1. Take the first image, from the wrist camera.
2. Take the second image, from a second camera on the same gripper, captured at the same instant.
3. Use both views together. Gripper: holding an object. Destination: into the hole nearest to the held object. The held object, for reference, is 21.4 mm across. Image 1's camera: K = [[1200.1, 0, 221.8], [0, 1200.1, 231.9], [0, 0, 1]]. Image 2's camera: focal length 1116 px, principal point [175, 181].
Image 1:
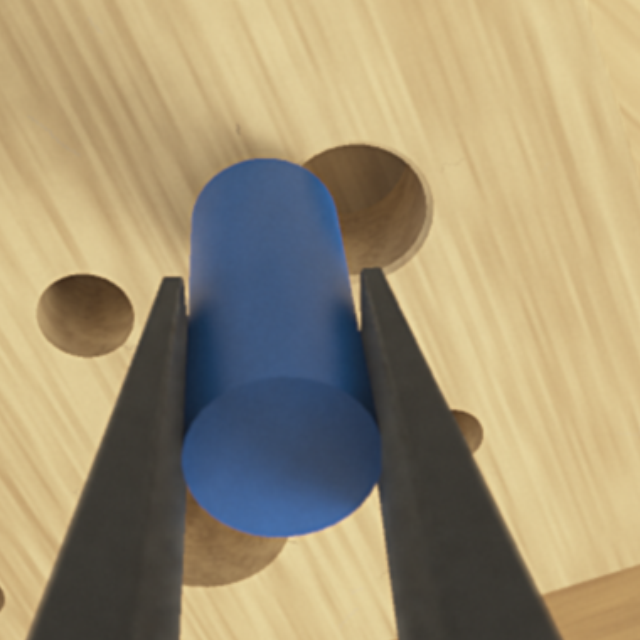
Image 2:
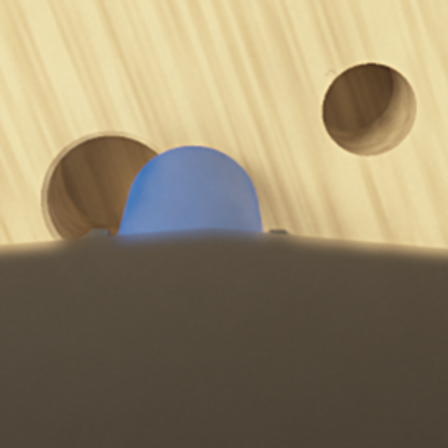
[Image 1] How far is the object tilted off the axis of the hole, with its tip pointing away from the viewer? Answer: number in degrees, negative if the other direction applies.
0
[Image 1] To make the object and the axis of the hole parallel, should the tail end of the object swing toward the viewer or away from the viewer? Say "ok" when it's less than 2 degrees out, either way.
ok
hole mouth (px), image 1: [353, 214]
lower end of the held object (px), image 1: [264, 224]
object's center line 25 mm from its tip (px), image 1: [271, 313]
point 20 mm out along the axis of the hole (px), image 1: [367, 281]
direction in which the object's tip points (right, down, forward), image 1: [-0.01, -0.46, 0.89]
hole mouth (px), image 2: [112, 201]
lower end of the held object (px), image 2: [192, 209]
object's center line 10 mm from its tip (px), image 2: [192, 226]
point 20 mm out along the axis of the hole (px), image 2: [102, 235]
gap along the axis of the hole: 3.0 mm
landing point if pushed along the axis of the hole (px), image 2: [192, 204]
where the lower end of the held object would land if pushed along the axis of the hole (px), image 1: [263, 215]
